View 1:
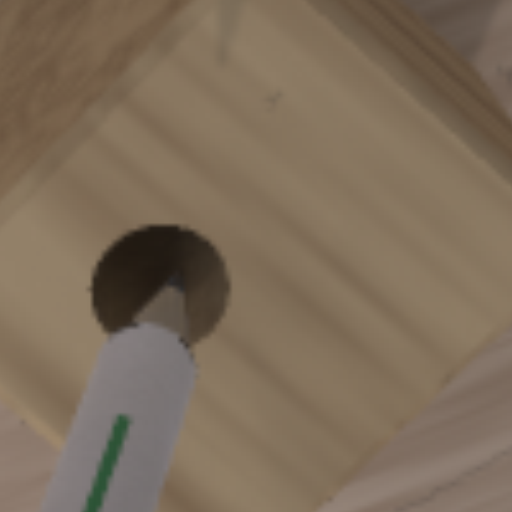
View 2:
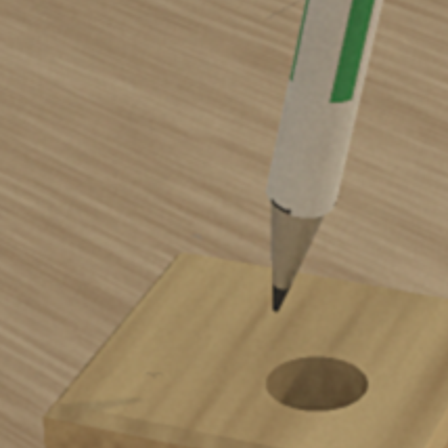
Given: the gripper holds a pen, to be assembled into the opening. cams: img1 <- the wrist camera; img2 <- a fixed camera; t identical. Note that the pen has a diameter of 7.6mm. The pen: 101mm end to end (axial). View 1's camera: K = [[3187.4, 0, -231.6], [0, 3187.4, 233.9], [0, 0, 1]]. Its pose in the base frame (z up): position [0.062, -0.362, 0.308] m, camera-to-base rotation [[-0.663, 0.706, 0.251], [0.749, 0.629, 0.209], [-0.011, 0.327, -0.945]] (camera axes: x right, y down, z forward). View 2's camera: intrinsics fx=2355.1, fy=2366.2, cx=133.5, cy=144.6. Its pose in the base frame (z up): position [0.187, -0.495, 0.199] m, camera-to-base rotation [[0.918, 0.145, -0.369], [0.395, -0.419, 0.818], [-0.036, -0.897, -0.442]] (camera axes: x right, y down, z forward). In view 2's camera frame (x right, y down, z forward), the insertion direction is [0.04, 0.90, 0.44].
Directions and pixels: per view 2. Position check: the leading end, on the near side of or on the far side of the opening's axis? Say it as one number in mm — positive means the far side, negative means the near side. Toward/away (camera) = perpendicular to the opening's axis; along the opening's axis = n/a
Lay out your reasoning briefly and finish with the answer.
View 2: leading end at (275, 309), opening at (316, 383)
View 1: leading end at (177, 278), opening at (160, 290)
Let g be the gap along the axis, d the offset away from view 2's camera, and s the offset to the right in view 2
s ≈ -4.6 mm
In view 2 it looks 8.1 mm out along the axis: 0.85 g + 0.53 d + 0.01 s = 8.1
In view 1 it looks 1.6 mm across the axis (right is positive): 0.77 d - 0.64 s = 1.6
Solving: g = 10.7 mm, d = -1.7 mm
=> -1.7
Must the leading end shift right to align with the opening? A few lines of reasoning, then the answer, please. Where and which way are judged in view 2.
Leading end at (275, 309), opening at (316, 383)
Gap along the axis ≈ 10.7 mm
Pushed straight in, it lands at (276, 391)
Its miss has a component of 40.1 px left
Scale that way ≈ 8.79 px/mm
Offset = 40.1 / 8.79 = 4.6 mm
=> yes
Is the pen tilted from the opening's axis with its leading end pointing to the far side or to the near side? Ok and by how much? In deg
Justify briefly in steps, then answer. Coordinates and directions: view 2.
If it were straight, the pen would be seen about 60° from end-on
It's seen about 49° from end-on
Its tail end leans 60 - 49 = 11° to the near side, so its leading end points to the far side
=> 11 degrees to the far side
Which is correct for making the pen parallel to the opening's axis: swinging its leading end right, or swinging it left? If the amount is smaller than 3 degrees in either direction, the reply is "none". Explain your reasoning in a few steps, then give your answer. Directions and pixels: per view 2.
Leading end at (275, 309)
30 mm back along its center line: (322, 96)
If it were straight, that would be at (273, 64)
The difference has a component of 49.3 px right
At about 9.54 px/mm, that's 49.3 / 9.54 = 5.2 mm
Its tail end leans asin(5.2 / 30) = 10° that way, so its leading end points left
=> right
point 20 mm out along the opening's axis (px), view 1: (186, 377)
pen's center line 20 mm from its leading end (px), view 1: (140, 387)
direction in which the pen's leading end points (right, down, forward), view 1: [0.25, -0.40, 0.88]
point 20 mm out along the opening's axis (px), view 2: (316, 228)
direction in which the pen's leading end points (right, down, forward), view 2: [-0.13, 0.78, 0.61]
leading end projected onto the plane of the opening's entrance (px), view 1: (163, 235)
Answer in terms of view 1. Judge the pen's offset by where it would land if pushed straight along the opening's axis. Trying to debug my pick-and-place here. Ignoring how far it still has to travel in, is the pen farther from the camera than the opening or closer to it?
Closer
